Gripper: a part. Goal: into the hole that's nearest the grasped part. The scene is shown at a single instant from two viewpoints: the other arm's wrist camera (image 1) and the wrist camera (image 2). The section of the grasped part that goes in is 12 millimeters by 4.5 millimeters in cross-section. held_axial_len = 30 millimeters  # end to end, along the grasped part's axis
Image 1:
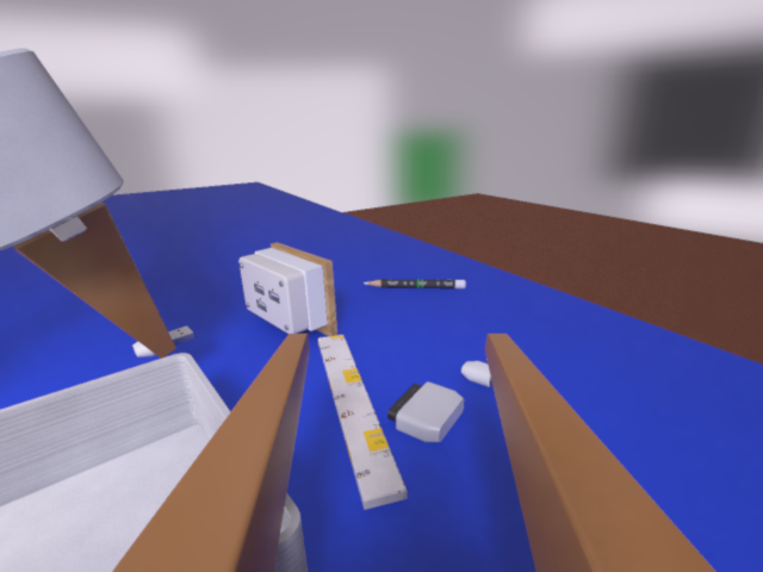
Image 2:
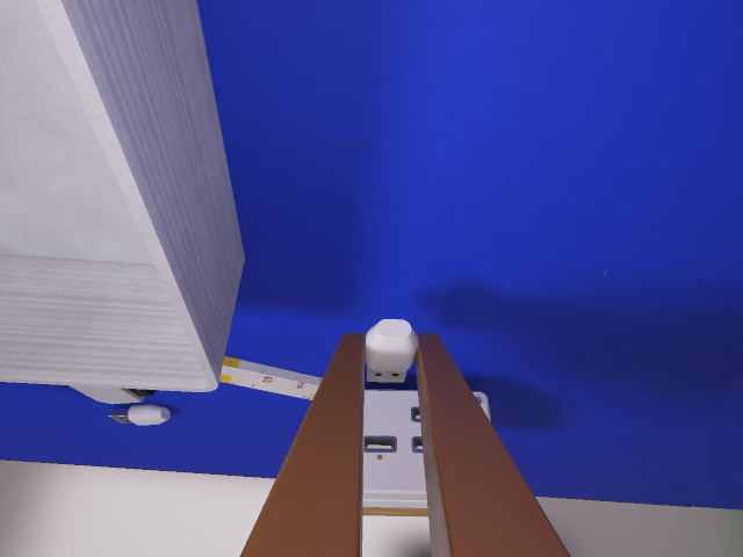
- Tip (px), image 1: [191, 332]
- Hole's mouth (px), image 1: [273, 296]
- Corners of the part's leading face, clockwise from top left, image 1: [187, 325], [193, 332], [195, 338], [188, 332]
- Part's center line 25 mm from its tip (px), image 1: [145, 347]
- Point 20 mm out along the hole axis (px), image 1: [246, 305]
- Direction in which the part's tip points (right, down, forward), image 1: [0.76, -0.29, 0.59]
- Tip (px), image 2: [385, 376]
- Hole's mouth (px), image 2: [379, 444]
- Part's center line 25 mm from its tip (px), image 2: [392, 337]
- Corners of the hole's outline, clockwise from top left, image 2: [364, 437], [394, 438], [394, 450], [364, 449]
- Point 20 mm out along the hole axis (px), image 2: [380, 428]
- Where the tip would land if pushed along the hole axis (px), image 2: [382, 430]
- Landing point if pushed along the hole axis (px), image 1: [274, 303]

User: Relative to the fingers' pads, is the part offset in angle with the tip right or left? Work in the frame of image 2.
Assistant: Left

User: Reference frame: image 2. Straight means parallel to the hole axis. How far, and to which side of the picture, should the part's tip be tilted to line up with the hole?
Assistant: 3° to the right

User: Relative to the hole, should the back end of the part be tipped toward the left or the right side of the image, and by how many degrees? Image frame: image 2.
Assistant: Toward the left side, 3 degrees

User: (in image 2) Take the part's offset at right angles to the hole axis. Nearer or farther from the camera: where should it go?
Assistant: nearer

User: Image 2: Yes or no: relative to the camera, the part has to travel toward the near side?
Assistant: Yes

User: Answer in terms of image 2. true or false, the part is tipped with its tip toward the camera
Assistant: true

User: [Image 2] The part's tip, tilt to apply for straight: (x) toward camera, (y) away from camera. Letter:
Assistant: y

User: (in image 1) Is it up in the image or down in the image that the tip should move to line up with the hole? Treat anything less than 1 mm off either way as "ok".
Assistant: Up

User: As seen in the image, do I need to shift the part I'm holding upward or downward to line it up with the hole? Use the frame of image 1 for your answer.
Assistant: upward
